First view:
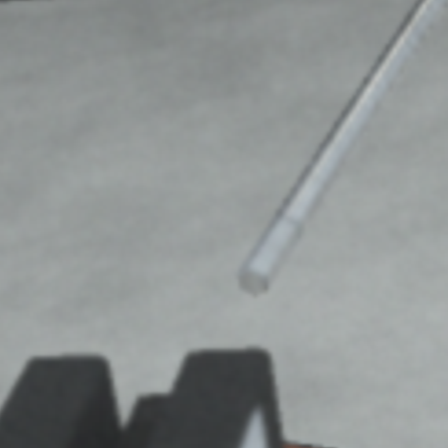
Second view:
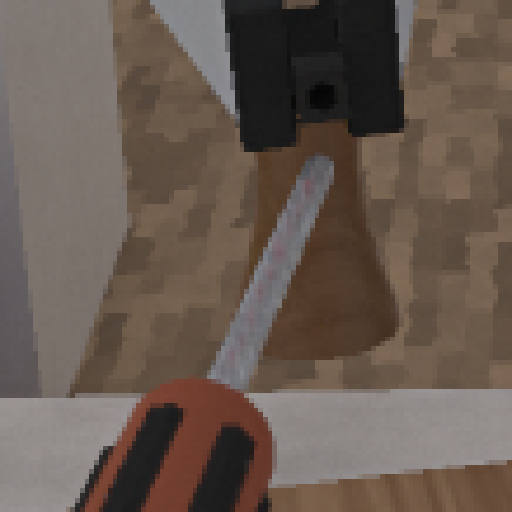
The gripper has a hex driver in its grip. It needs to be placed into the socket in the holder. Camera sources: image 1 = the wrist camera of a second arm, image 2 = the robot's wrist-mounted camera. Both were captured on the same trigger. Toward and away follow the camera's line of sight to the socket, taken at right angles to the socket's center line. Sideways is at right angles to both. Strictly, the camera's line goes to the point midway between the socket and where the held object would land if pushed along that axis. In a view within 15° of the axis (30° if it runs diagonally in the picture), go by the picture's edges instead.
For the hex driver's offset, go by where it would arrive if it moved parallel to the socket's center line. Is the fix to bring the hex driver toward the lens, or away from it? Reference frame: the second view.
Away from the lens, 2.2 mm.
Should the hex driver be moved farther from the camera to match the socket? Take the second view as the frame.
Yes
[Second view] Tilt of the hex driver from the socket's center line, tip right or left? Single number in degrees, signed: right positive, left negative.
11
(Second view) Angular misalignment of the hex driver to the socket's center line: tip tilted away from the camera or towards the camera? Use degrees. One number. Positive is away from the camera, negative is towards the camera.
10
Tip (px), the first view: [251, 283]
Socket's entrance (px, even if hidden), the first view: [179, 427]
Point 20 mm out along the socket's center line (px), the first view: [219, 325]
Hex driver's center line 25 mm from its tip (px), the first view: [330, 159]
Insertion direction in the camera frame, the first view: [0.00, 0.46, -0.89]
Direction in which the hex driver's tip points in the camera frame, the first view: [-0.21, 0.57, -0.79]
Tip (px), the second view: [319, 168]
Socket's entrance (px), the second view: [322, 96]
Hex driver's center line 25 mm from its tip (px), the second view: [289, 237]
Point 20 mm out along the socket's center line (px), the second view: [338, 160]
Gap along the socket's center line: 25.5 mm
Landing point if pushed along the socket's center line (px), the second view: [300, 86]
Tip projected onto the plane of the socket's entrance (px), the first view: [203, 408]
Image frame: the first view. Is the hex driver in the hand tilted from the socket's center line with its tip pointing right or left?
Left
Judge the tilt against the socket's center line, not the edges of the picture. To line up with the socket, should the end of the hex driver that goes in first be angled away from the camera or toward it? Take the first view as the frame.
toward
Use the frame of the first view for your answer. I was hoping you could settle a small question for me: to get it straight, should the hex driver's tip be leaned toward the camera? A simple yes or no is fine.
Yes
